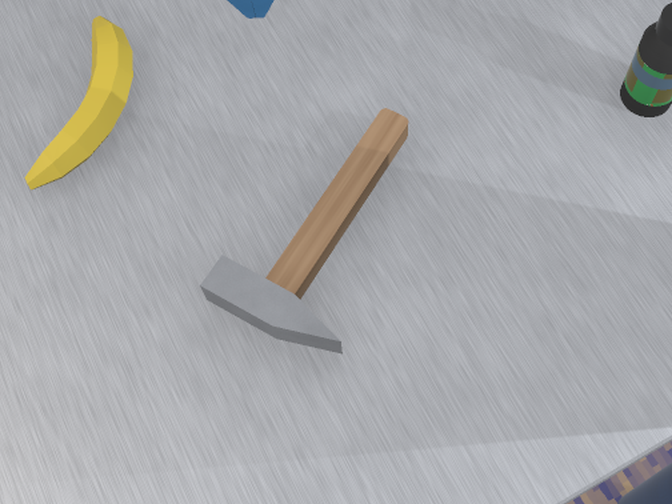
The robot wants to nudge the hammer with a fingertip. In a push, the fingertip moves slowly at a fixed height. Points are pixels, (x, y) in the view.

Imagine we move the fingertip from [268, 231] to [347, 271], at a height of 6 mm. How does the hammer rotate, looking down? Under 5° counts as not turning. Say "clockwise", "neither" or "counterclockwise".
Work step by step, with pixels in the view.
In the view, it goes mostly right.
The center of mass is at [272, 294]. Projected to the push's height, it's at [273, 298].
The push's line passes above the center of mass.
Pushing right, above the center of mass, turns it clockwise.
Answer: clockwise
